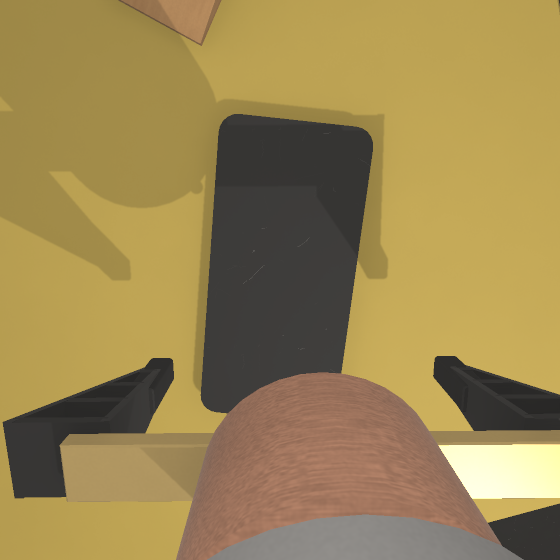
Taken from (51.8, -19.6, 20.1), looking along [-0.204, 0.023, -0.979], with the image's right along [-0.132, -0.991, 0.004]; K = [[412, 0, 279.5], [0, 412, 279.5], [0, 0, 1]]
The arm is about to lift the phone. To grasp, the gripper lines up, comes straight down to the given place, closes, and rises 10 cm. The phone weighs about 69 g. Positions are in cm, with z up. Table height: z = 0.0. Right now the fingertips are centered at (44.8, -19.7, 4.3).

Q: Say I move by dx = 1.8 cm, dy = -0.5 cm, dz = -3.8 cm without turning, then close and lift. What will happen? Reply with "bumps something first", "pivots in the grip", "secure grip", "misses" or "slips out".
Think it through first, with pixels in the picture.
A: Open fingertips: (196, 300) and (413, 299)
Their height above the table: 0.5 cm
Way in: clear.
The fingers overlap it by 0.3 cm from their tips.
Width at the pads: 6.8 cm
Once gripped, the pads press on it head-on.
Weight: about 69 g
Center of mass: (281, 277), 1.1 cm horizontally from the middle of where it's gripped
The pads can hold that.
Answer: secure grip
